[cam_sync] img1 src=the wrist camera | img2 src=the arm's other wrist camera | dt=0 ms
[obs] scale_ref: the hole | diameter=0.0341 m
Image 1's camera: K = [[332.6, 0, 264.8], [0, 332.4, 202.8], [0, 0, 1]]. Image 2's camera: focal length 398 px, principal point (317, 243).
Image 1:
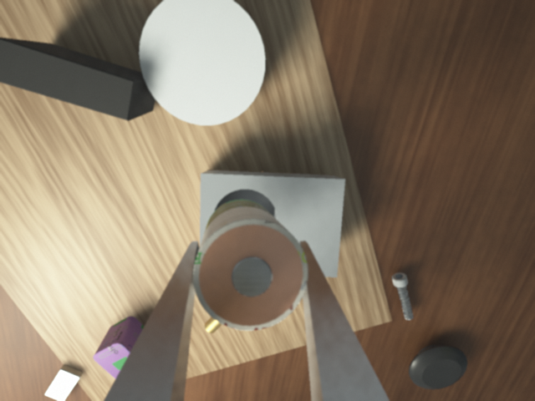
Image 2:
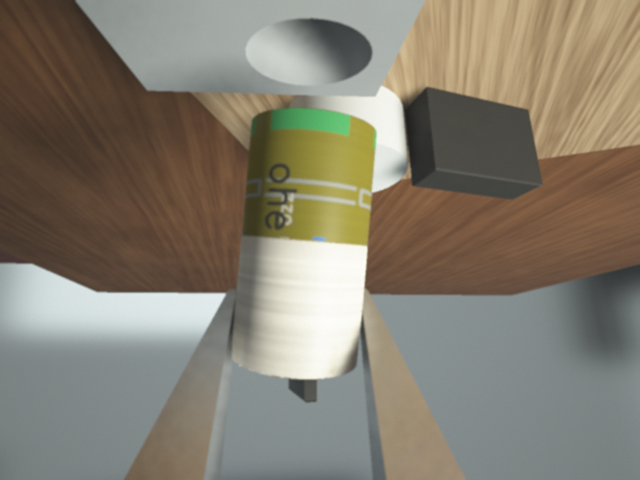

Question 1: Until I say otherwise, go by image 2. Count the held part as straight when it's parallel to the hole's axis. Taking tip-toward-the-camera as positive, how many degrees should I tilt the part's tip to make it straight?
-3.3 degrees

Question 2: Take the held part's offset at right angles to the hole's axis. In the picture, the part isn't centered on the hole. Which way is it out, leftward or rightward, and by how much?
Rightward, 1.4 mm

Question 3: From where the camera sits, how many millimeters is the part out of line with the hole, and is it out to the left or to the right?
1.4 mm, to the right

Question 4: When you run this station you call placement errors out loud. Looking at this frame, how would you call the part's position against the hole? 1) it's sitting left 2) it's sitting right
2

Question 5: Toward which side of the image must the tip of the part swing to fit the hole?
Left

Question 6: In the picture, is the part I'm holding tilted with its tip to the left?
No

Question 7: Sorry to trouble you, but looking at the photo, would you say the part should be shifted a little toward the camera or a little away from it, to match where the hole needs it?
away

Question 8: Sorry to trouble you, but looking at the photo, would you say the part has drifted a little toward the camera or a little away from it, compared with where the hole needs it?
toward

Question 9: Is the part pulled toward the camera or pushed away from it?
pulled
